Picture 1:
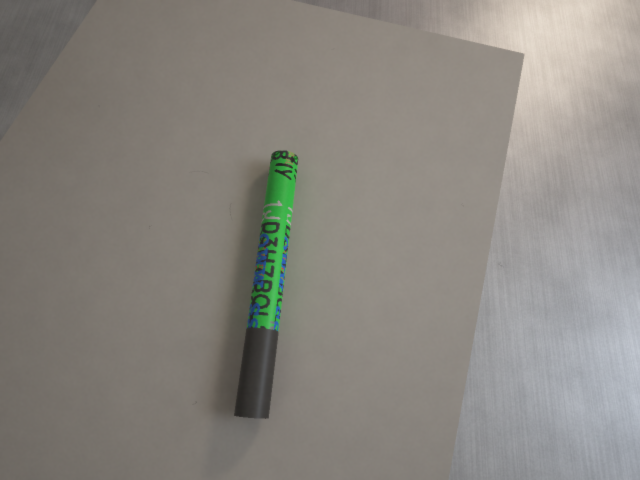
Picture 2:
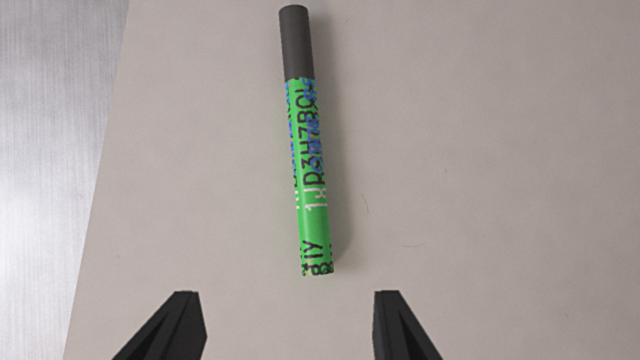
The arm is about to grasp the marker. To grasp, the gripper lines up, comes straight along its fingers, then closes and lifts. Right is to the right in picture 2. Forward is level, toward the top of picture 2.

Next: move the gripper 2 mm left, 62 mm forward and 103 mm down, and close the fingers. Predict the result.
It slips out as the fingers close.

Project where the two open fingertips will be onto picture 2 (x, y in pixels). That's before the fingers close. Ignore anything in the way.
[265, 143] and [345, 143]

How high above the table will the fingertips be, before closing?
19 mm

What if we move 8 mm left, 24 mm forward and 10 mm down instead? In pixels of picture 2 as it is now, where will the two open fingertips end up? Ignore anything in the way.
[187, 215] and [337, 214]

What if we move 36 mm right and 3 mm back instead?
[354, 329] and [527, 329]
